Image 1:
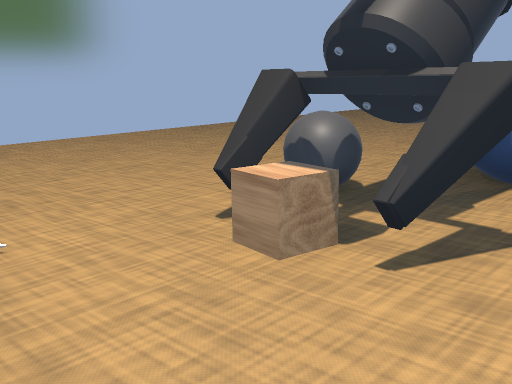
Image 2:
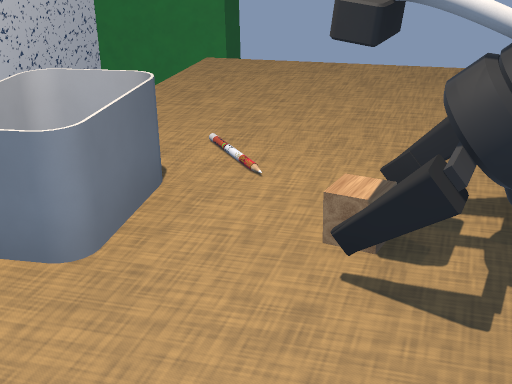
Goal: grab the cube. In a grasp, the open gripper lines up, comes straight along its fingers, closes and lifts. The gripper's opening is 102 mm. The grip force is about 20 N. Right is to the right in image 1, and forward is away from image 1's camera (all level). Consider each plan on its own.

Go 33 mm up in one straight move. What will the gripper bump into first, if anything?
Nothing

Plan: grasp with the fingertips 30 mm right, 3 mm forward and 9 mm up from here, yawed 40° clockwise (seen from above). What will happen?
The fingers miss it, and close on air.

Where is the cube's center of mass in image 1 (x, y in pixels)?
(284, 206)

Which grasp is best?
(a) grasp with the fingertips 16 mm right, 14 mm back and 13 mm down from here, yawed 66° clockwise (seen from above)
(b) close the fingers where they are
(b)

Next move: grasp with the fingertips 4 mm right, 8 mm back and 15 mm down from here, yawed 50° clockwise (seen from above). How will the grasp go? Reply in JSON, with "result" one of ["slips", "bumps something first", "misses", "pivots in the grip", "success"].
{"result": "slips"}

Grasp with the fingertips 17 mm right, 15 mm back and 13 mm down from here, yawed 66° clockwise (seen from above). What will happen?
It slips out as the fingers close.

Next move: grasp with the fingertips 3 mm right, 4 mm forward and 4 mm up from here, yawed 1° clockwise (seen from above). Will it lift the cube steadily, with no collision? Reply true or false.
true

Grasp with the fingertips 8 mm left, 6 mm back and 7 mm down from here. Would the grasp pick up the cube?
Yes.

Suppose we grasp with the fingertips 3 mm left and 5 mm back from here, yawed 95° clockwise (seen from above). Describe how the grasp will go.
It's held firmly, and lifts cleanly.

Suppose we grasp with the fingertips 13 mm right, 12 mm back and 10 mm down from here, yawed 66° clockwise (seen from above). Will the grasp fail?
Yes.

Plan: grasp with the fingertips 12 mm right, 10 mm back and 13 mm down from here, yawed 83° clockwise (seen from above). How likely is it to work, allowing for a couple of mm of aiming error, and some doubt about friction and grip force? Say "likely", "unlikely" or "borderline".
borderline

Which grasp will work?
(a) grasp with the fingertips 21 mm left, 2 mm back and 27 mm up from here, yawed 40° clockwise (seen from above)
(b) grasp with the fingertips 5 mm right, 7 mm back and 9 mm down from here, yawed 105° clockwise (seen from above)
(b)

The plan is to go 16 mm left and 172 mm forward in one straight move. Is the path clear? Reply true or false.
false
